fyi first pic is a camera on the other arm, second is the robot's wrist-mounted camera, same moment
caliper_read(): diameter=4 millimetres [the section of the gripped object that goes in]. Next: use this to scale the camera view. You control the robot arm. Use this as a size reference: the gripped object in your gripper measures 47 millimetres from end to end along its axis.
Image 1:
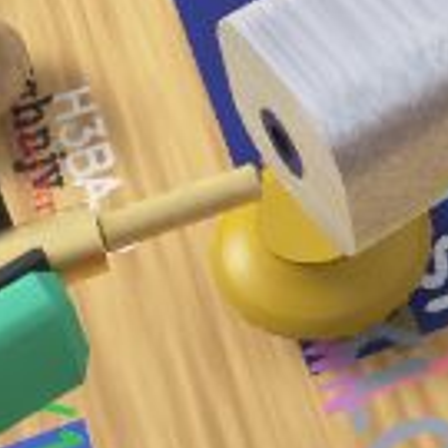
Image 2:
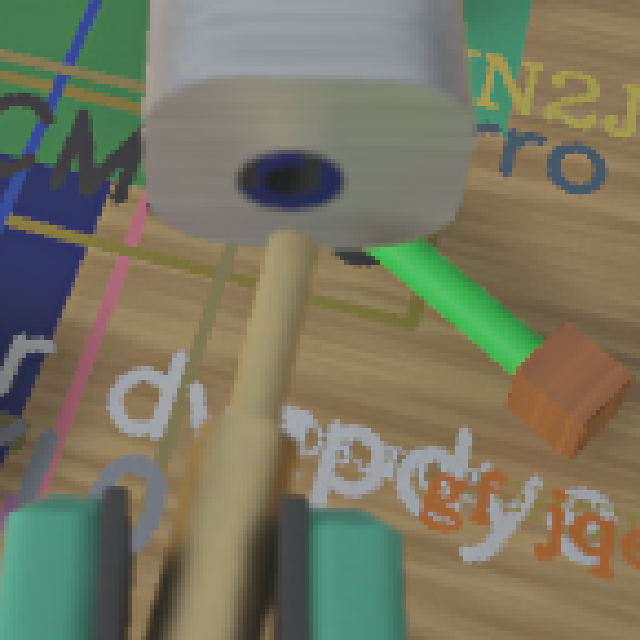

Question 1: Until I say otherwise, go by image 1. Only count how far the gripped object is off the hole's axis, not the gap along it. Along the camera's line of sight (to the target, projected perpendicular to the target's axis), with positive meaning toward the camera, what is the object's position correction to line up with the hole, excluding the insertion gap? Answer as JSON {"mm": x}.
{"mm": 2.2}

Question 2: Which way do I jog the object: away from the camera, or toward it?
toward

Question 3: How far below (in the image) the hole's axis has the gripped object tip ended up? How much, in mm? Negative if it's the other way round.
2.3

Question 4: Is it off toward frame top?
No

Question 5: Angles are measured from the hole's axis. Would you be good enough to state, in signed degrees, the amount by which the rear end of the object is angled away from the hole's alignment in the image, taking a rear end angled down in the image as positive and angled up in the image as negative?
-11°

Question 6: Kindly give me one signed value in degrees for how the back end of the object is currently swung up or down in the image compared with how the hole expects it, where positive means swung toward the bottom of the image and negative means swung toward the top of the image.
-11°

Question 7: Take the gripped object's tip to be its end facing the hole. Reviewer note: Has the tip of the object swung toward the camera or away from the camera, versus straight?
The tip has swung 4° toward the camera.
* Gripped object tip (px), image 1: [261, 179]
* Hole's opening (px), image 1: [282, 142]
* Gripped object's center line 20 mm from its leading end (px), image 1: [79, 242]
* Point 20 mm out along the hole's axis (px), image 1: [116, 239]
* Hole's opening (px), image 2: [290, 181]
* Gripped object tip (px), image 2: [295, 239]
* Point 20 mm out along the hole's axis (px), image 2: [292, 418]
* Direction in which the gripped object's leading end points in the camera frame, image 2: [0.25, -0.70, 0.67]
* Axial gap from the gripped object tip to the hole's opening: 3.4 mm
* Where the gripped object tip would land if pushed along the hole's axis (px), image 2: [295, 202]
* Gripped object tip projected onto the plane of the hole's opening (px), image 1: [288, 163]
